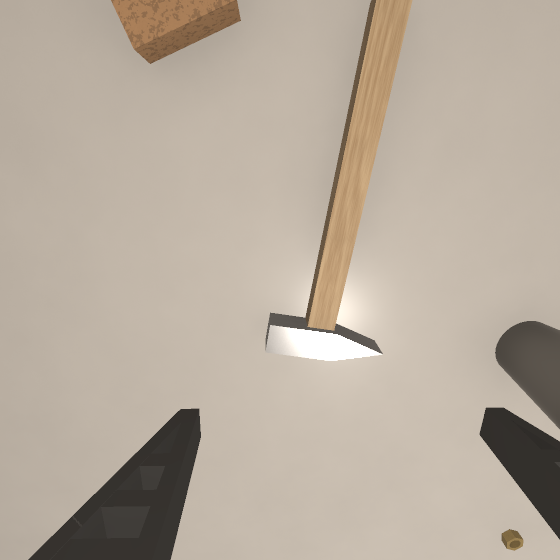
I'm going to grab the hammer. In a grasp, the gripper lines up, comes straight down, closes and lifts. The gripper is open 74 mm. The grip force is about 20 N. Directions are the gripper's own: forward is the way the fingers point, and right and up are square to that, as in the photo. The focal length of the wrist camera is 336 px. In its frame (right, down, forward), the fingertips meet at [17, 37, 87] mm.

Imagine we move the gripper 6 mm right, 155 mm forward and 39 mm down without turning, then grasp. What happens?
It's held firmly, and lifts cleanly.

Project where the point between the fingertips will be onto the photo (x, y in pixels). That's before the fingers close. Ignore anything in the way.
[302, 317]

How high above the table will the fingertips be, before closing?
10 mm
